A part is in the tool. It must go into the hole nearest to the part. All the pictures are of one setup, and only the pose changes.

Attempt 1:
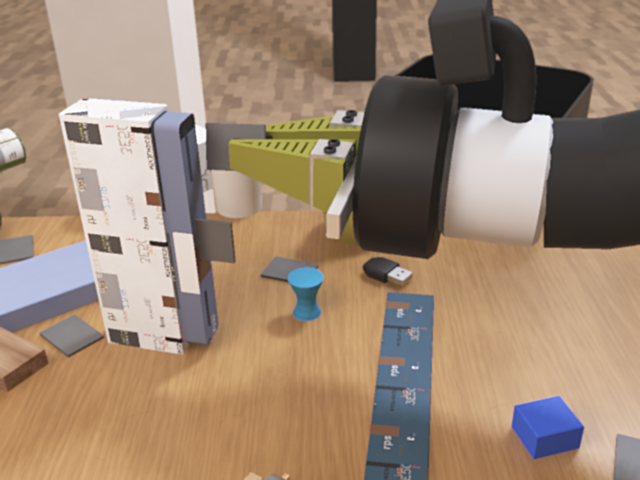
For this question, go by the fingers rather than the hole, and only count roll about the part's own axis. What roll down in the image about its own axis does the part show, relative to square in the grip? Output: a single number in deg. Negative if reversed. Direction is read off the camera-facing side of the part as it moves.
-17
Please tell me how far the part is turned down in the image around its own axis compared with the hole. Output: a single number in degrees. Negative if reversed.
-17
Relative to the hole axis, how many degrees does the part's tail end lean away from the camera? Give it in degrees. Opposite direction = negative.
-1
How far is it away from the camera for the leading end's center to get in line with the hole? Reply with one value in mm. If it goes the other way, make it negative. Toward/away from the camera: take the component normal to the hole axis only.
-14.9
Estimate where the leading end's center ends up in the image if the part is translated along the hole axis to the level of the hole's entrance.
[201, 145]

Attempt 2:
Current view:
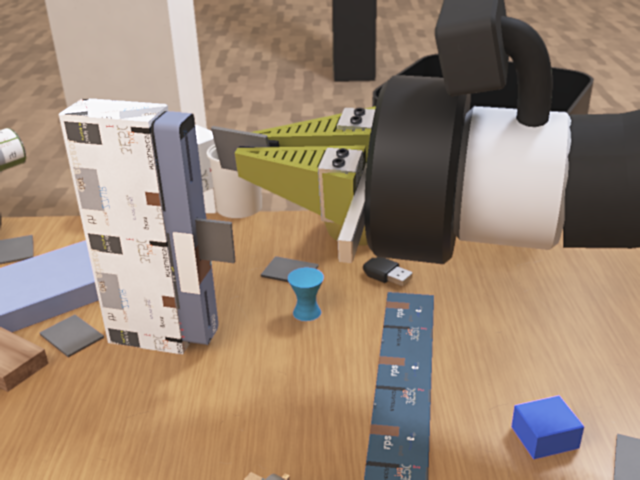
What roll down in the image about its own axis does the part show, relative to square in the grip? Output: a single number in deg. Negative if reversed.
2
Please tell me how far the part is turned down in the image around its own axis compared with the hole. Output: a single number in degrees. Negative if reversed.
11
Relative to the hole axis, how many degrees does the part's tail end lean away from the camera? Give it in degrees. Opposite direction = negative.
-13
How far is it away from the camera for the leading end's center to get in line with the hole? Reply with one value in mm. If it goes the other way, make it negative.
-9.9
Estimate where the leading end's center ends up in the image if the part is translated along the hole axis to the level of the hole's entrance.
[197, 145]

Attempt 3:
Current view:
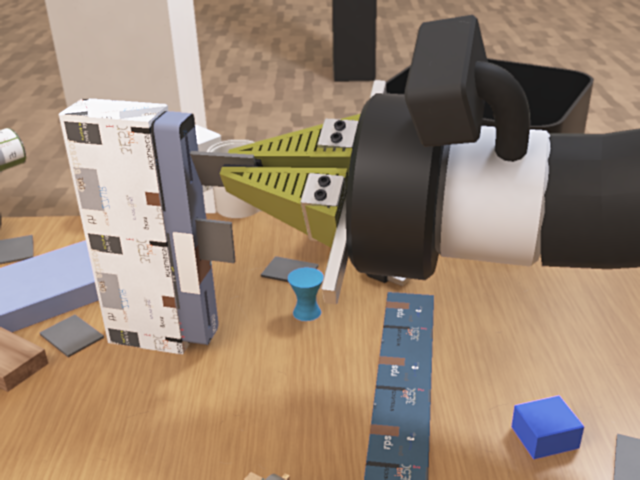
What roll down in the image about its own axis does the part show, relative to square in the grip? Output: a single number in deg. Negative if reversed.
0
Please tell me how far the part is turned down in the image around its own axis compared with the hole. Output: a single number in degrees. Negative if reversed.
24
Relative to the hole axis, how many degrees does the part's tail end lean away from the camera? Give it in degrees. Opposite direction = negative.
2
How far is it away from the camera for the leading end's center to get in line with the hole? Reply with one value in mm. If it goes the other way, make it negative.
-4.5
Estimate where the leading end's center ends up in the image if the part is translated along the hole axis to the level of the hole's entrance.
[192, 168]

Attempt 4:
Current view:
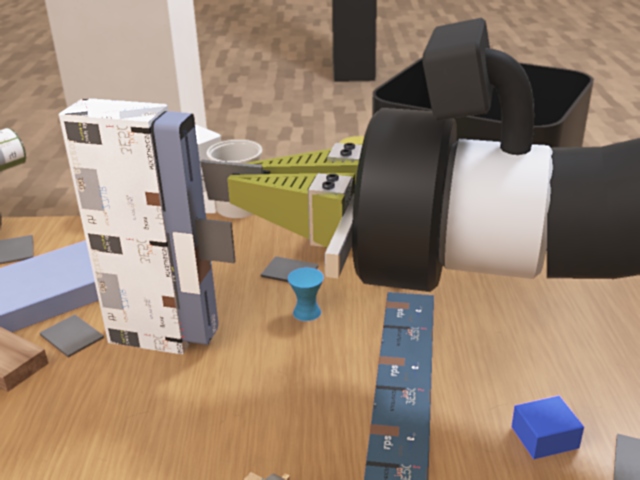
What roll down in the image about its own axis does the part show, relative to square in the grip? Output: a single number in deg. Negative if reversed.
10
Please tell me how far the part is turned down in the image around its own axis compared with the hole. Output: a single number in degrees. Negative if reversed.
10
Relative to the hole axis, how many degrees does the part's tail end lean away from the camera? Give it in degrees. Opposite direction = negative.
0
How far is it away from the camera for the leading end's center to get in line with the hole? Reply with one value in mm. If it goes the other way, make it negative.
-11.5
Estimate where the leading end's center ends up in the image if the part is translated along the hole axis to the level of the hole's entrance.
[196, 179]

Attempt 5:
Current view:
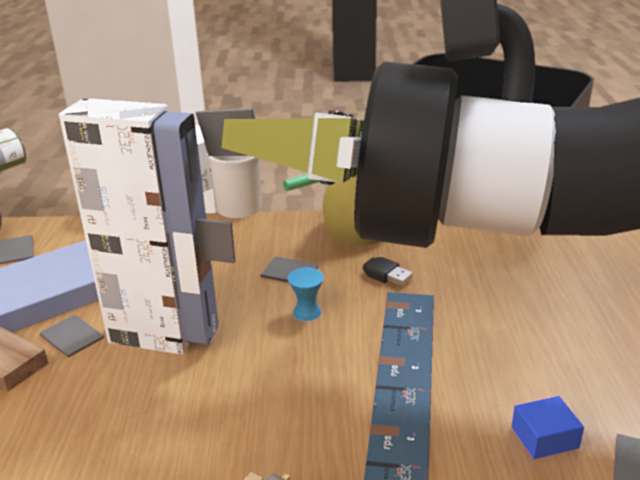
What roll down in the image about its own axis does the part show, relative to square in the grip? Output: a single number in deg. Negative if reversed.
24
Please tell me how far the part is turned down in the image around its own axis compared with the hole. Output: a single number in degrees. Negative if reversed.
3
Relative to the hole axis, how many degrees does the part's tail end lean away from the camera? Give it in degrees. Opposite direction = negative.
-12
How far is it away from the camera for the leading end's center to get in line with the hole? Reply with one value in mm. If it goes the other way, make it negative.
-9.4
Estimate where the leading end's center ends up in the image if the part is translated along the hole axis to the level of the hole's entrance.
[198, 133]

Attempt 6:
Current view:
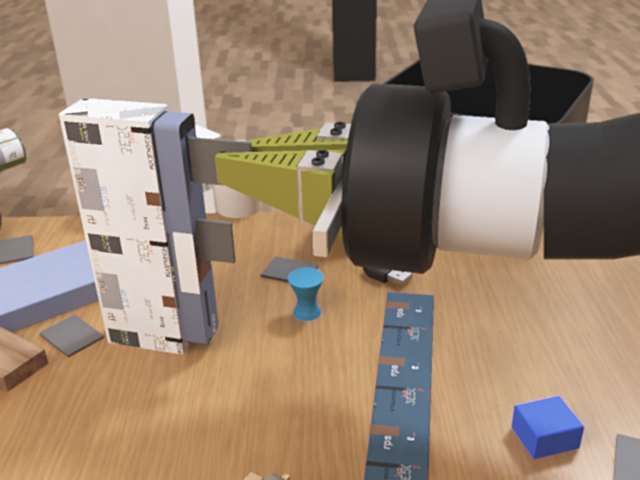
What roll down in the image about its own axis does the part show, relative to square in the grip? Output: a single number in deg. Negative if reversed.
0
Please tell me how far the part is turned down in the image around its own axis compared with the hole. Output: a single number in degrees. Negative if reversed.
0
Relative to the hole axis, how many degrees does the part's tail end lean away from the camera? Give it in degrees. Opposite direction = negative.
0
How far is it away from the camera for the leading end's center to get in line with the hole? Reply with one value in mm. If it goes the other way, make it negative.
0.0
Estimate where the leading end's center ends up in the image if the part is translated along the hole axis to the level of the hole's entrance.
[189, 159]

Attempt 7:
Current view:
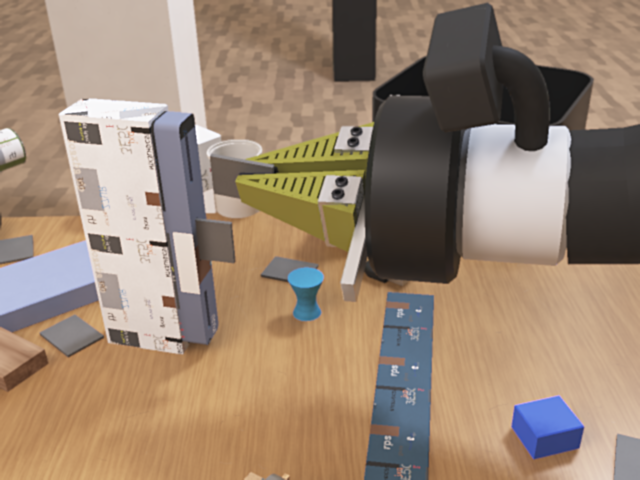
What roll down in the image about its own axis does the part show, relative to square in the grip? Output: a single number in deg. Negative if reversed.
-4
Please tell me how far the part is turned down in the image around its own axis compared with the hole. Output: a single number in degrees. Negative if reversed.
12
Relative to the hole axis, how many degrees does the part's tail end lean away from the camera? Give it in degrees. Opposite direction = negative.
3
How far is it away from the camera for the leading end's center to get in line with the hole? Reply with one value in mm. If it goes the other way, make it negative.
-3.1
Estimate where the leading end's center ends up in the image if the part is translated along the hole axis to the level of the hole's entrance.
[190, 172]

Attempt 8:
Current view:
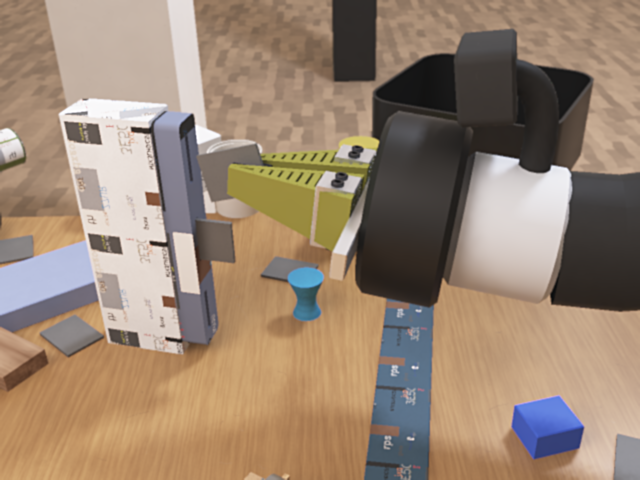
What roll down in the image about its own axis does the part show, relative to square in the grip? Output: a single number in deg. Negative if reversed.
-4
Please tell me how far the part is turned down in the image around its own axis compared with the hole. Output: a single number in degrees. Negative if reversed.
-8
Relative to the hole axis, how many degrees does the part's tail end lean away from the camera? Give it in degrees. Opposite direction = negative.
-7
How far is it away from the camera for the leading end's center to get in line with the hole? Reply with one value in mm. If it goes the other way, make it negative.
4.7
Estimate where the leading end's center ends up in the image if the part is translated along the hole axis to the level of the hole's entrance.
[183, 176]
